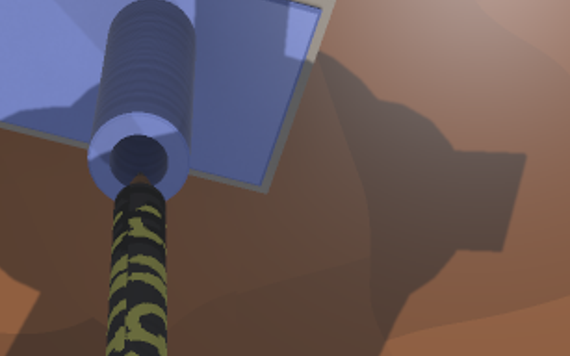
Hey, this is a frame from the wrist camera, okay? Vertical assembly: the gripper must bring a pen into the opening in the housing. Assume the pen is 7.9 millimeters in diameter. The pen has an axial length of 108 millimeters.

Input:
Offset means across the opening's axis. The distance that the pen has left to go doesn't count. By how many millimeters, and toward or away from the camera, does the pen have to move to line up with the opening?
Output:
1.3 mm toward the camera.
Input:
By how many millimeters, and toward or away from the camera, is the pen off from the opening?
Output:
1.3 mm away from the camera.
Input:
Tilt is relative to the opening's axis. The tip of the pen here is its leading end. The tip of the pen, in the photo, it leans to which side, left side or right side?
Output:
left
